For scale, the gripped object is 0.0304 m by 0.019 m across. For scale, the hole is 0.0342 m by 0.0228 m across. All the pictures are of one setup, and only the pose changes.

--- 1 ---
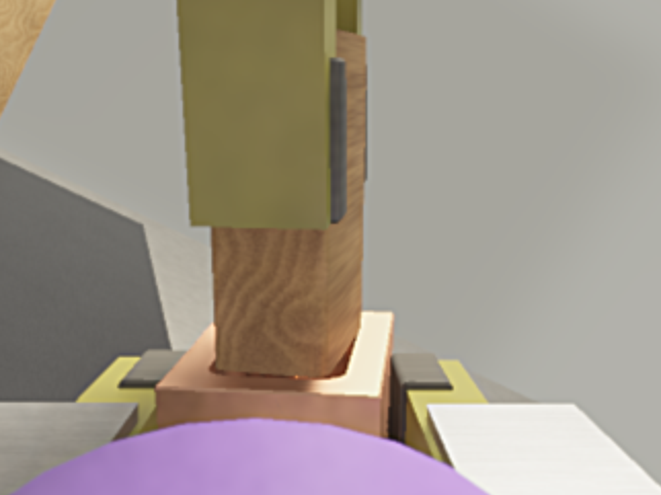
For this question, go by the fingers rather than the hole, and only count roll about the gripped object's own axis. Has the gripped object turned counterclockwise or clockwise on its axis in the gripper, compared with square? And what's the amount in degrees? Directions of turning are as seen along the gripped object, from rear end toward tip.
clockwise, 6.5°

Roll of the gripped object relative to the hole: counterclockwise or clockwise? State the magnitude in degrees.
clockwise, 6.5°

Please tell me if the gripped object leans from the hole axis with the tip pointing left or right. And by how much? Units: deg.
0.0°
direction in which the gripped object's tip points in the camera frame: [-0.03, 0.95, 0.30]
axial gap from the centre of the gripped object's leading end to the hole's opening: 0.1 mm

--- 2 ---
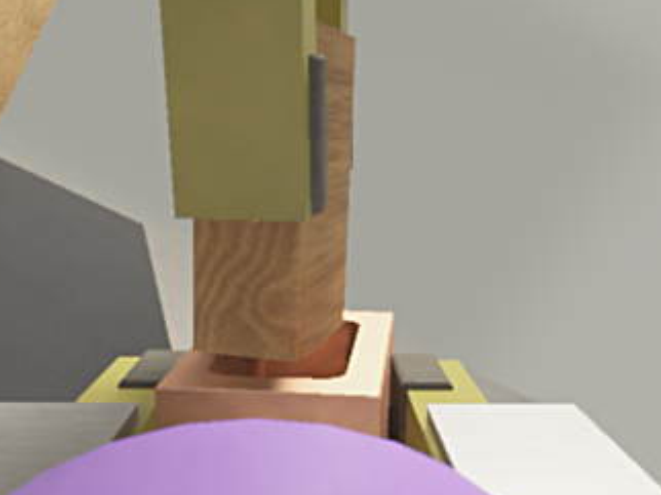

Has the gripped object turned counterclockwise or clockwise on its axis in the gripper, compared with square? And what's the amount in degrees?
clockwise, 8.4°

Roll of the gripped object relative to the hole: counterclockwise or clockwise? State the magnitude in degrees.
clockwise, 8.3°

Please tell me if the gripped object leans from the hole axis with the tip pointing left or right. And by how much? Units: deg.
left, 2.0°
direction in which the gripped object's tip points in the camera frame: [-0.06, 0.97, 0.25]
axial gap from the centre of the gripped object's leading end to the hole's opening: 1.1 mm

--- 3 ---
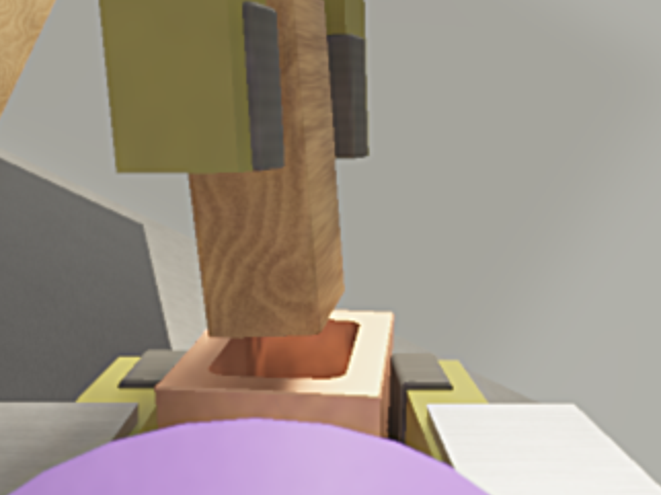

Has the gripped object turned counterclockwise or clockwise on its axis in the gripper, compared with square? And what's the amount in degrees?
counterclockwise, 10.1°

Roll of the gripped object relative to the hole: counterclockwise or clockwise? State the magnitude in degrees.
clockwise, 2.5°

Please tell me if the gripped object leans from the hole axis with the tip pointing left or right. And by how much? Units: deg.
right, 4.6°
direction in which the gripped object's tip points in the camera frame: [0.05, 0.95, 0.30]
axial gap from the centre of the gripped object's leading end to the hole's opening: 5.4 mm

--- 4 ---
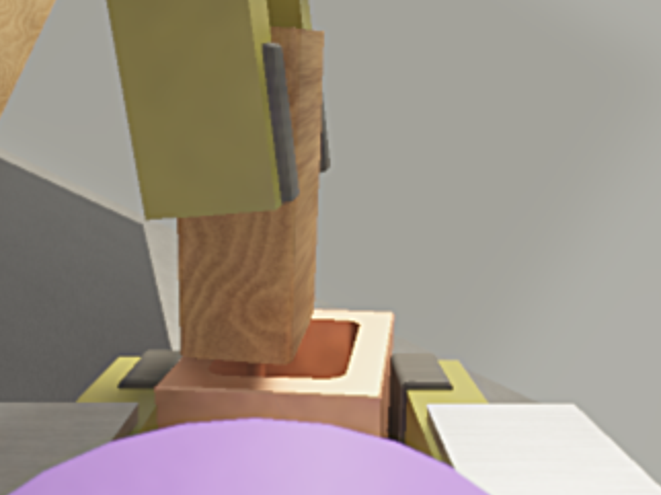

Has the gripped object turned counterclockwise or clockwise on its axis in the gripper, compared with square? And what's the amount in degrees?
0.0°

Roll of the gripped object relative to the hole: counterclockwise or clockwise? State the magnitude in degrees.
0.0°

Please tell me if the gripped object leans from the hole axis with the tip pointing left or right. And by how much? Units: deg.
left, 1.9°
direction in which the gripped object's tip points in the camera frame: [-0.07, 0.94, 0.34]
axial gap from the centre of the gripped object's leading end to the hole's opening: 1.0 mm

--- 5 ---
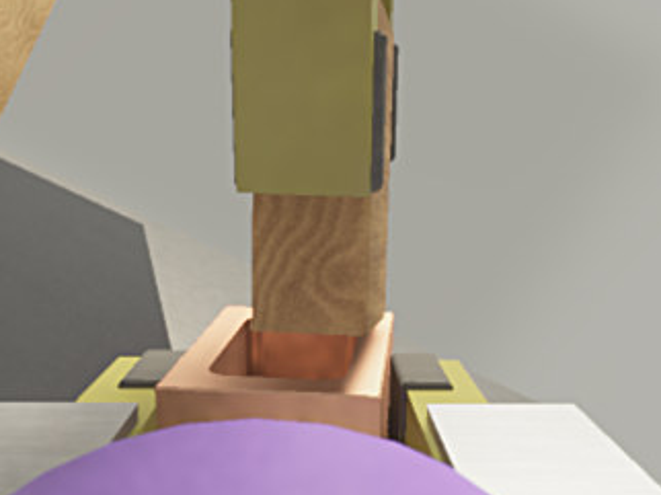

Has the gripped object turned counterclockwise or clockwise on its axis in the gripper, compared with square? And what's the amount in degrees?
clockwise, 3.0°

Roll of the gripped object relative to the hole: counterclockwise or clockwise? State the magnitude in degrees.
clockwise, 3.1°

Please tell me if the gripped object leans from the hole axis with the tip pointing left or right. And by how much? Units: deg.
left, 1.2°
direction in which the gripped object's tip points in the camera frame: [-0.03, 0.99, 0.13]
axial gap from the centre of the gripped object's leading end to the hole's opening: 4.4 mm

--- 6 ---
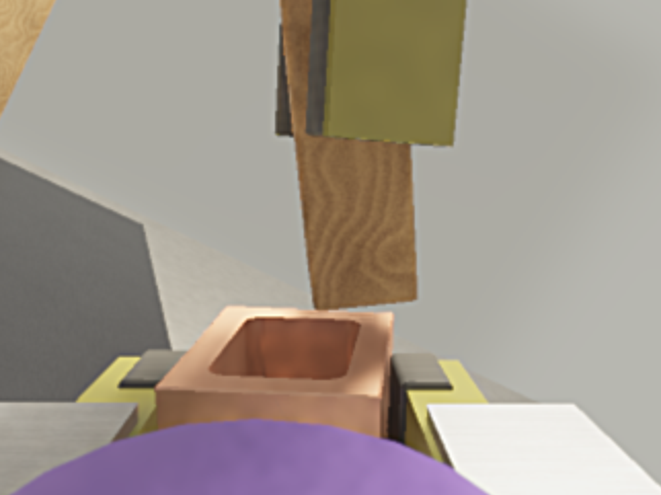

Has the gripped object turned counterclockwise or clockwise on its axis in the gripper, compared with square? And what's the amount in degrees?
clockwise, 6.8°

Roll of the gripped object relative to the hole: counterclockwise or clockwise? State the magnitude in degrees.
counterclockwise, 10.6°

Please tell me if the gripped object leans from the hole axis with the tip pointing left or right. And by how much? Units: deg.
right, 5.3°
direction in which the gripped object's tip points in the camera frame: [0.05, 0.90, 0.44]
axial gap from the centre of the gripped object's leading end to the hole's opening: 9.1 mm

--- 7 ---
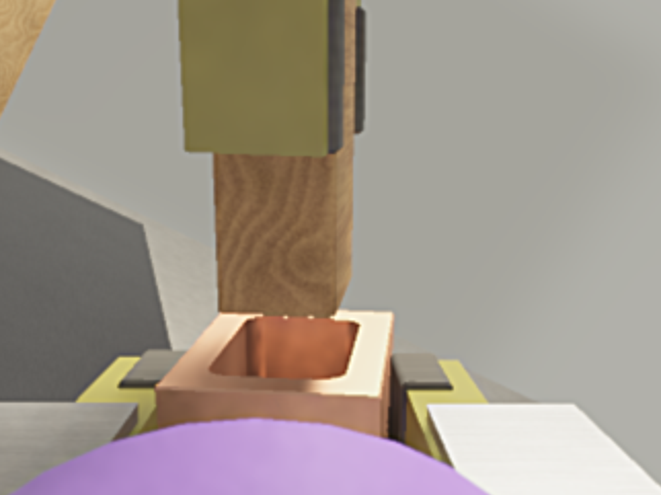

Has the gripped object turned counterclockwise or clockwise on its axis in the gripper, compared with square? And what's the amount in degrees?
0.0°

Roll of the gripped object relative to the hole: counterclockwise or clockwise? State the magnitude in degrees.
0.0°

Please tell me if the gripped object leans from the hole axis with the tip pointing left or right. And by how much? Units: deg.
0.0°
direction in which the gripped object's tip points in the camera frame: [-0.03, 0.95, 0.30]
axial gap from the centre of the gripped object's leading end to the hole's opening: 9.7 mm

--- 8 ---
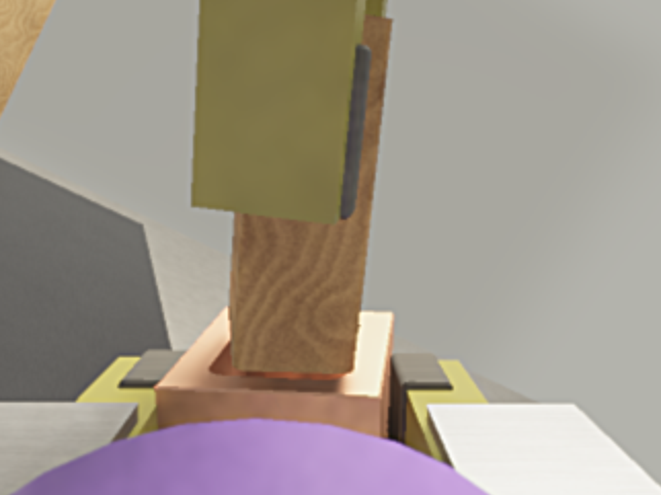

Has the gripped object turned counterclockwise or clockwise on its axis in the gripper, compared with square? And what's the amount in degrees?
counterclockwise, 14.8°

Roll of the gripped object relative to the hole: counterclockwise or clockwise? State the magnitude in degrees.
counterclockwise, 14.8°

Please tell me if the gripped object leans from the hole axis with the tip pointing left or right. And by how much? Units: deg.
left, 5.0°
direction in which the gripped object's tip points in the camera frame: [-0.12, 0.95, 0.30]
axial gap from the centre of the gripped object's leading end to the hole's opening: 2.7 mm
